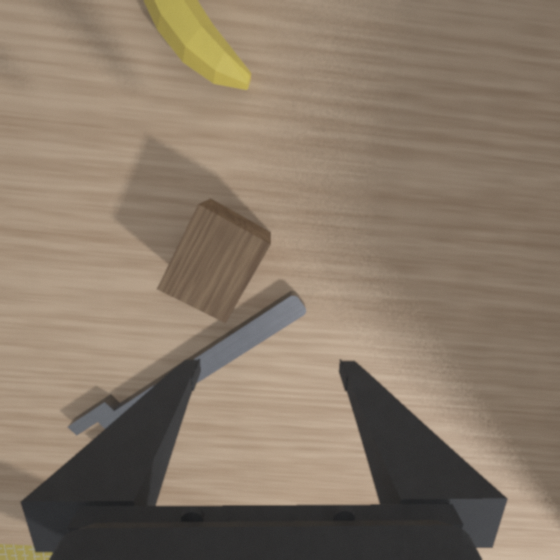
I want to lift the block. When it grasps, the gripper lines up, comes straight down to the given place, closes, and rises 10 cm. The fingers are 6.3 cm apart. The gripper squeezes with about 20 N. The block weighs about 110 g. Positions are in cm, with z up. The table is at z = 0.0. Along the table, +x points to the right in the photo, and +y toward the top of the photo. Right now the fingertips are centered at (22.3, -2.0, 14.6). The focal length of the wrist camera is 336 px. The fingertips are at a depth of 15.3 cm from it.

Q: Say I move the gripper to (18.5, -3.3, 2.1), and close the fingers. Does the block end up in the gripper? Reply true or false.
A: false

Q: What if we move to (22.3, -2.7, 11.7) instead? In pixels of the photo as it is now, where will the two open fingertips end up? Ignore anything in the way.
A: (212, 345) and (328, 346)

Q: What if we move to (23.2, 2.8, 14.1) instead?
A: (216, 258) and (364, 260)

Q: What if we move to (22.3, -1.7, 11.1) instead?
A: (213, 323) and (327, 324)

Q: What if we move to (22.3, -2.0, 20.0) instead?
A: (164, 463) and (371, 462)
